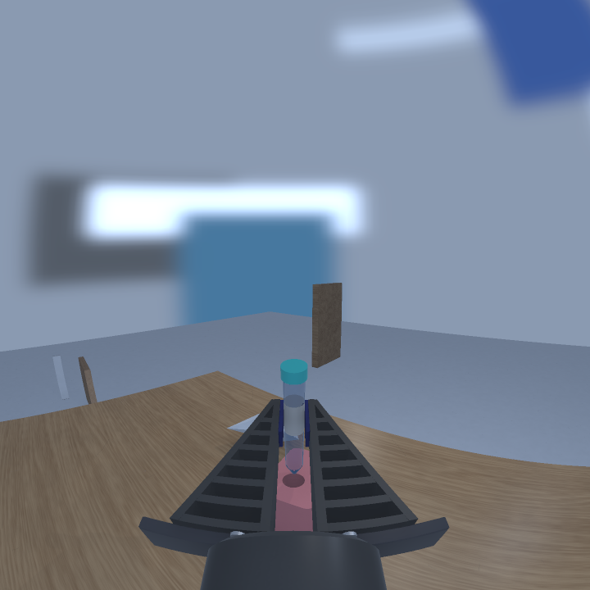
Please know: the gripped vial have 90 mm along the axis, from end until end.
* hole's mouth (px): (293, 480)
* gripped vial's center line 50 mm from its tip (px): (294, 422)
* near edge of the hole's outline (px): (293, 487)
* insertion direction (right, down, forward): [0.00, 1.00, 0.09]
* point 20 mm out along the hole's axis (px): (293, 458)
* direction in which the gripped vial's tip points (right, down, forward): [0.00, 0.96, 0.29]
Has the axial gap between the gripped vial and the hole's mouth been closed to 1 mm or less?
yes
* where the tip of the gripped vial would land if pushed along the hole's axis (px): (294, 472)
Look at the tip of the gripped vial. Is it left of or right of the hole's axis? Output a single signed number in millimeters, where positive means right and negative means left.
0.5
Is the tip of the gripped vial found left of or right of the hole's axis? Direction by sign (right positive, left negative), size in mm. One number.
0.5
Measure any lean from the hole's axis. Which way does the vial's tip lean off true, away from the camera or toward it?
Away
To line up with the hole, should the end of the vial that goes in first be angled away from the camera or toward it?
toward
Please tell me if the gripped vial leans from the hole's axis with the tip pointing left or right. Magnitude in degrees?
0°
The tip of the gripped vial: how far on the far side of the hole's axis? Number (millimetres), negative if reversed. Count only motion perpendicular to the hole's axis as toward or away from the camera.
7.9
